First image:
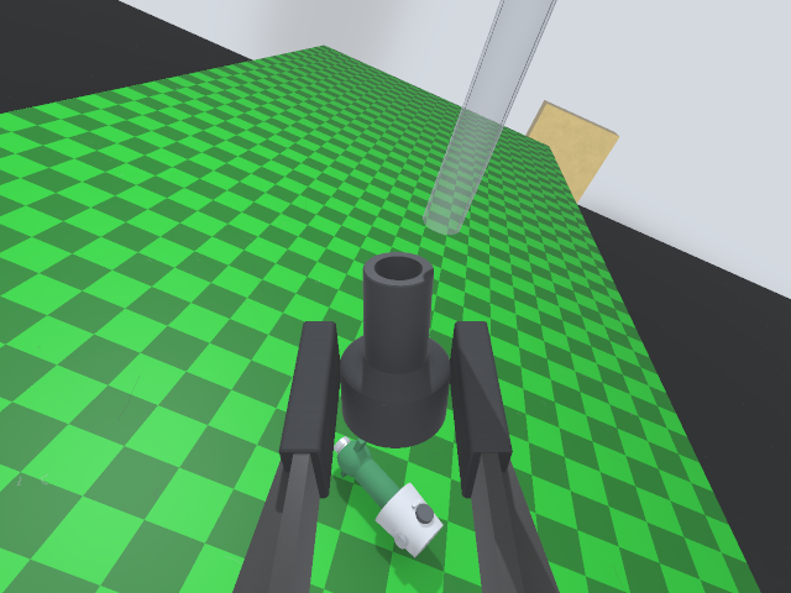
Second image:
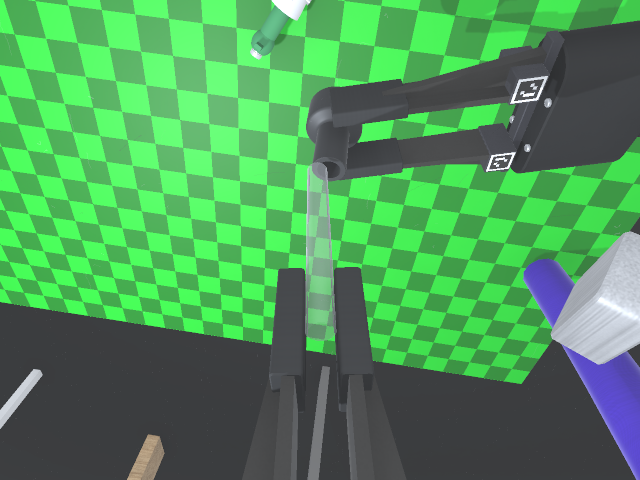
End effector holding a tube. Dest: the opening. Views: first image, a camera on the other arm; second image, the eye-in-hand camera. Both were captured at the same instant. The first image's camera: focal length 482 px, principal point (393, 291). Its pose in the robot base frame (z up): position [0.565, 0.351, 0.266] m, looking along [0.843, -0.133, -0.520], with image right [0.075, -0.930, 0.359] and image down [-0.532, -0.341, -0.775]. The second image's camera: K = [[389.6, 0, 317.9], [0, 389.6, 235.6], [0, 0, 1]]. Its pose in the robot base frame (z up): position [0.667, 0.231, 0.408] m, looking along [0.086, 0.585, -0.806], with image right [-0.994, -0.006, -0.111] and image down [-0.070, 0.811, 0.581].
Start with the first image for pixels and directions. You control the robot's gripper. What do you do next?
Swing the tube's tail end 14° to the left and 7° further from the camera, pivoting on its tip. Shift the tube 11.3 mm to the left and 5.1 mm nearer to the camera. Then guide it straight in.
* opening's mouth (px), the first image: (398, 267)
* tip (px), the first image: (441, 223)
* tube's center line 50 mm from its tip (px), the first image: (516, 30)
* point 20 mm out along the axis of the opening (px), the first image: (400, 201)
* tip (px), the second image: (317, 170)
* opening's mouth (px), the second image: (328, 170)
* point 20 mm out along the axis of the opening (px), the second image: (325, 196)
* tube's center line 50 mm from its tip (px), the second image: (318, 230)
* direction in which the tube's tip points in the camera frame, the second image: [-0.01, -0.66, 0.75]
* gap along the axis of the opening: 12.1 mm
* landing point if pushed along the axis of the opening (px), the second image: (319, 155)
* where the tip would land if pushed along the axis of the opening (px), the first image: (438, 261)
